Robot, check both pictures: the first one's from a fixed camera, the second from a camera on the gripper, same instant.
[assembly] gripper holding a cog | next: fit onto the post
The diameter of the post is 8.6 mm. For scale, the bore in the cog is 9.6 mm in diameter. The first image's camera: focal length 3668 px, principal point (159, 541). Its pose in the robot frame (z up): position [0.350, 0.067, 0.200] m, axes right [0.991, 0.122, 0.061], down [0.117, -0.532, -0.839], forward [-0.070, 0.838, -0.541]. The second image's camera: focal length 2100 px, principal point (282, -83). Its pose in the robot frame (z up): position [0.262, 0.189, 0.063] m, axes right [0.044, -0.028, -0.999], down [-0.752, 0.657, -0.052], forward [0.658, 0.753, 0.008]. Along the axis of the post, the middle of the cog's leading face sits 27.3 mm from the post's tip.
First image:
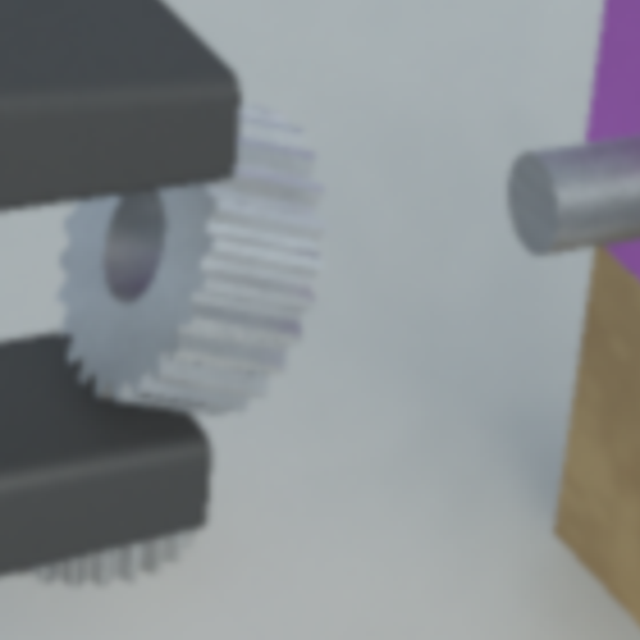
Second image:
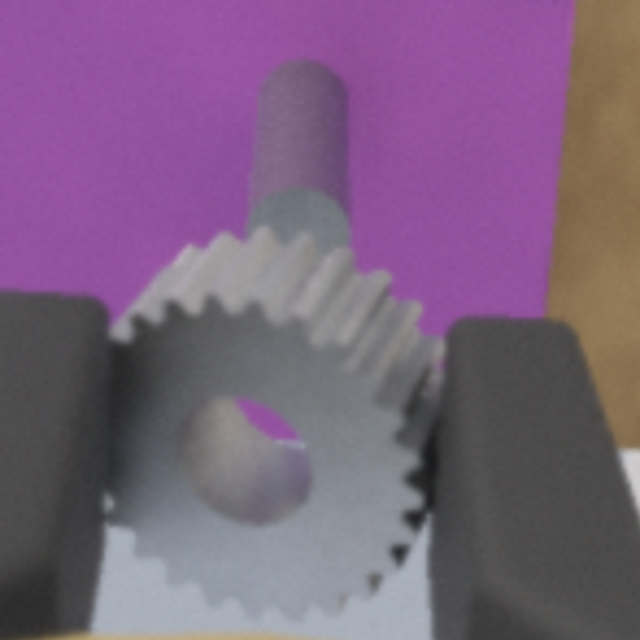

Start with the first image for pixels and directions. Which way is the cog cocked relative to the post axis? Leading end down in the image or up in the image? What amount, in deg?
down, 17°
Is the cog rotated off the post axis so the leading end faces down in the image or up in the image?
down
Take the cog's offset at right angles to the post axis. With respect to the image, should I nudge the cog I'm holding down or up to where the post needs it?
up
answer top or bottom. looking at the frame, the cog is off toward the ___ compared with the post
bottom
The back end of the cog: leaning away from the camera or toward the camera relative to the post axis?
toward
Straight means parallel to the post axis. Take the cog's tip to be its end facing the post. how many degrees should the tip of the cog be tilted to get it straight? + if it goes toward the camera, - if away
+8°
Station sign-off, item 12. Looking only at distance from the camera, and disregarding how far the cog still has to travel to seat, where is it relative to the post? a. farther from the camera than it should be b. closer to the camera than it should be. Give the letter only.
b
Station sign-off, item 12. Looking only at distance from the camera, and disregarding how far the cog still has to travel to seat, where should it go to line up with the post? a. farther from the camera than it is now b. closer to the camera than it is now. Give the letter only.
a
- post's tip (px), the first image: (532, 204)
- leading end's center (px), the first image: (240, 262)
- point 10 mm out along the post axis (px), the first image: (424, 220)
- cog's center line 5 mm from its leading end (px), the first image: (186, 252)
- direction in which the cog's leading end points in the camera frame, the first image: [0.86, 0.12, 0.49]
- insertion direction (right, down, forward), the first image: [0.92, -0.17, 0.36]
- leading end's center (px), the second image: (293, 387)
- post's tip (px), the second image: (298, 234)
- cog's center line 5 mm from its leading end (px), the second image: (268, 424)
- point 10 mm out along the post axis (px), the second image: (295, 293)
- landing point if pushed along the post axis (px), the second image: (299, 211)
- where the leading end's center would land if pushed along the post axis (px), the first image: (545, 215)
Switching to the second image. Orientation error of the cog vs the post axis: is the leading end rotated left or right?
right
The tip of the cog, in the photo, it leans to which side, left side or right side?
right
